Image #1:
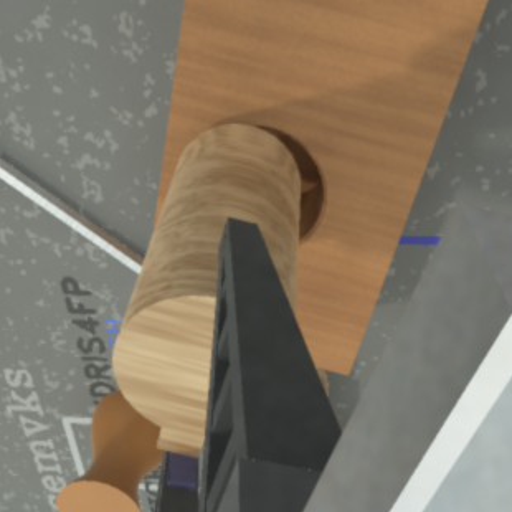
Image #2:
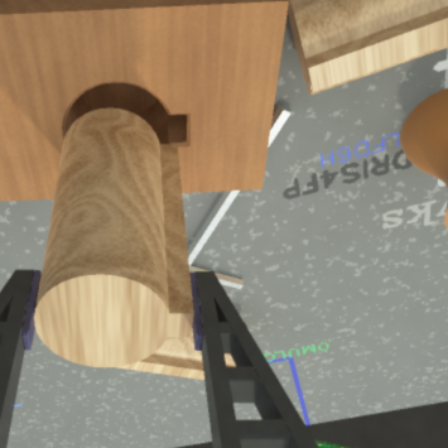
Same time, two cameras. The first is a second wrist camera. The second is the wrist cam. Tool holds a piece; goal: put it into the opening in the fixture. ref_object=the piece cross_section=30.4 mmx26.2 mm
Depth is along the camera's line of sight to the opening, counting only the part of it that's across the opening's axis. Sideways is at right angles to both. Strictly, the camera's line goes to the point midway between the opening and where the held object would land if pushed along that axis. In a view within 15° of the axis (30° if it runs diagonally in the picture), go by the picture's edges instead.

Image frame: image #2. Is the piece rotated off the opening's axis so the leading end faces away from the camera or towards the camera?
Away
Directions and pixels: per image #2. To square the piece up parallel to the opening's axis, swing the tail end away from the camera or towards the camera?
Away
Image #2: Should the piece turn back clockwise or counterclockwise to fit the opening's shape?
counterclockwise
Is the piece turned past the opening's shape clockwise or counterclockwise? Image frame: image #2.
clockwise
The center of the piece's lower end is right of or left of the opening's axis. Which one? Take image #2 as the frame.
Left
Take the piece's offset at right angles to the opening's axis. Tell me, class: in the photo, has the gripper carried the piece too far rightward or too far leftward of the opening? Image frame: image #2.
It has carried it too far leftward.
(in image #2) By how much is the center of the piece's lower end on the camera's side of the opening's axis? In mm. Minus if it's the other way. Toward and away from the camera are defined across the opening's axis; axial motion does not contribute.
-4.5
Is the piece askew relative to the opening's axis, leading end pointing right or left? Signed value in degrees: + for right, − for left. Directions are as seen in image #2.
0.7
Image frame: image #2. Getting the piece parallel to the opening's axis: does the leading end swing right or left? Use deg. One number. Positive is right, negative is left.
-0.7
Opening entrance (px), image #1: (258, 194)
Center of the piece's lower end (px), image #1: (237, 186)
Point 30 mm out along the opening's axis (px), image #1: (231, 263)
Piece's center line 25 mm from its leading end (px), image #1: (226, 245)
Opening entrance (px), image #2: (118, 133)
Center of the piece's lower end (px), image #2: (112, 154)
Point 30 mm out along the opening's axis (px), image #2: (117, 209)
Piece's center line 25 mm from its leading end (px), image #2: (109, 210)
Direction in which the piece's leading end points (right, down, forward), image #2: [-0.03, -0.72, 0.69]
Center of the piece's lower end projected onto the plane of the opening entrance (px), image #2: (112, 147)
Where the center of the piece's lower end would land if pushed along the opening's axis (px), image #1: (240, 180)
